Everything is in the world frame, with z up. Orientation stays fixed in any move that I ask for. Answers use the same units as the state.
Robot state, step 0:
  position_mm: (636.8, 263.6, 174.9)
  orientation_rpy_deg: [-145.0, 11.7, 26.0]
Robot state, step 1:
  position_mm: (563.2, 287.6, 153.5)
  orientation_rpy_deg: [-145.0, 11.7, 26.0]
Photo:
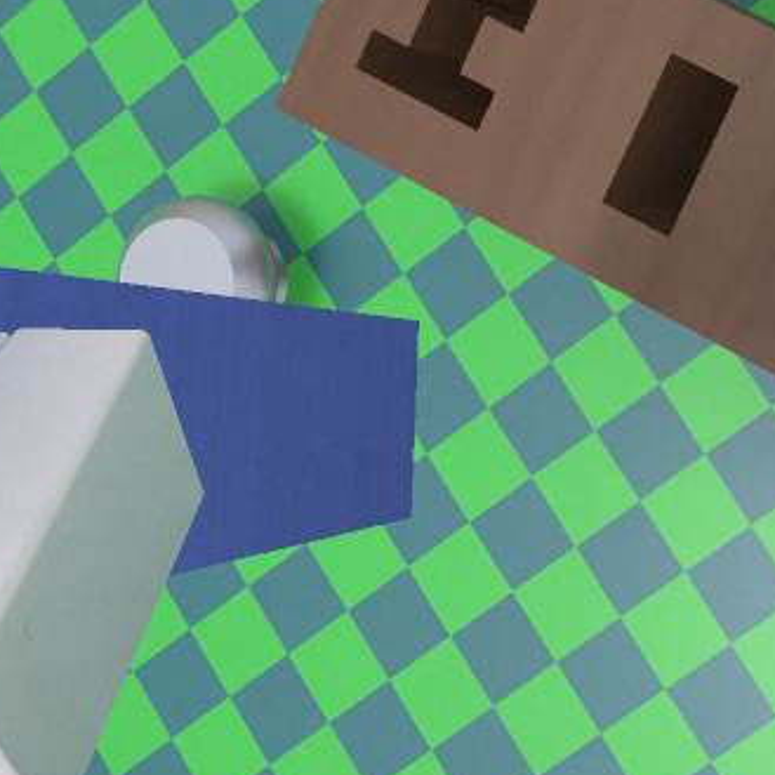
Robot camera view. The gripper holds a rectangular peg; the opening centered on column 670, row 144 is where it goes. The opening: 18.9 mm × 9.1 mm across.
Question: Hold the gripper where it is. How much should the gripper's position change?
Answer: (0.0, 0.0, 0.0)
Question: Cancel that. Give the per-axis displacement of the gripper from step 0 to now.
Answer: (-73.6, 24.0, -21.4)
